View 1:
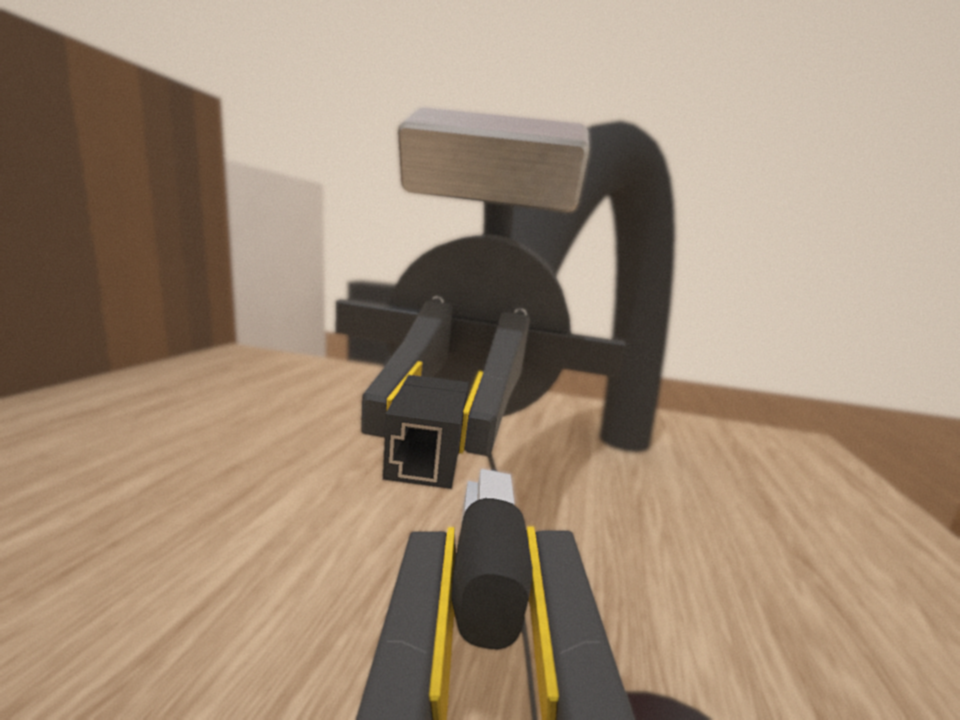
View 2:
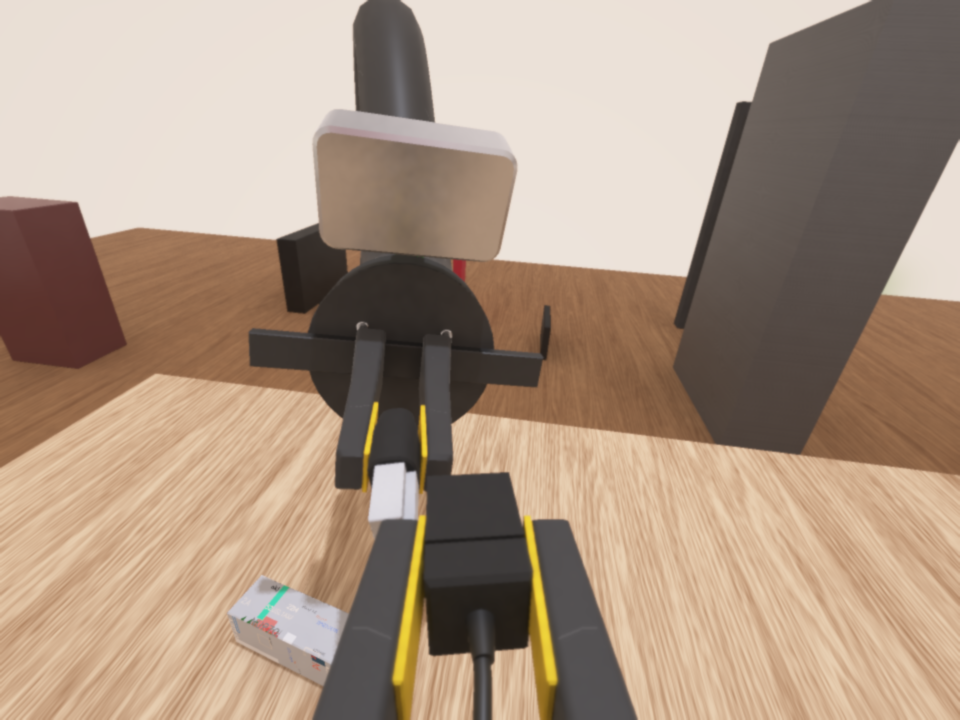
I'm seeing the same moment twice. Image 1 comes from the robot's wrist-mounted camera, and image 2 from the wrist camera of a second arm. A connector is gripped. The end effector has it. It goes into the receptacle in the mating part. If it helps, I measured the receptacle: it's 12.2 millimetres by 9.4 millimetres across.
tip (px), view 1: (490, 495)
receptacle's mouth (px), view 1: (419, 453)
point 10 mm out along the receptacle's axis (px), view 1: (410, 480)
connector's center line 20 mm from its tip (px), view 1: (491, 550)
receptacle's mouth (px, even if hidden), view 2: (468, 507)
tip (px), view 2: (389, 536)
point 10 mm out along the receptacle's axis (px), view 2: (465, 475)
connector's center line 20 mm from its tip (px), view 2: (395, 465)
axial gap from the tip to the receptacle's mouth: 1.1 mm
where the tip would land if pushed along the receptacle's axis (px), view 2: (389, 541)
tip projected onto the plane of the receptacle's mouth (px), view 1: (490, 492)

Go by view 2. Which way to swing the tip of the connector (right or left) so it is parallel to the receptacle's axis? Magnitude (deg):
1 deg left

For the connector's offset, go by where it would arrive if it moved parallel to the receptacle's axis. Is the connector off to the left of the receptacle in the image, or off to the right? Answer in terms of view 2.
It's off to the left.

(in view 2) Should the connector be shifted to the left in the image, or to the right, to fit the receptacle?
It should be shifted to the right.

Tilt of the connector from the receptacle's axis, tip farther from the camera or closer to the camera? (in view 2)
farther

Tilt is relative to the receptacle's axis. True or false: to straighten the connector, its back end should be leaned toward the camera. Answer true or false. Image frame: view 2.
false

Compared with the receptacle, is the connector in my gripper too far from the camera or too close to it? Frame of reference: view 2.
It's too far from the camera.

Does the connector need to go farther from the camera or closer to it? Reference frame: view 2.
Closer to the camera, by 8.5 mm.

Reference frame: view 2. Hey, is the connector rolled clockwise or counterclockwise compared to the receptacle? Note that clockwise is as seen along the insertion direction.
clockwise

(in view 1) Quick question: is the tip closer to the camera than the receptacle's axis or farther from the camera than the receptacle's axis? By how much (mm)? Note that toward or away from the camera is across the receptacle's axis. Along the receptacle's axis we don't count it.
6.6 mm farther
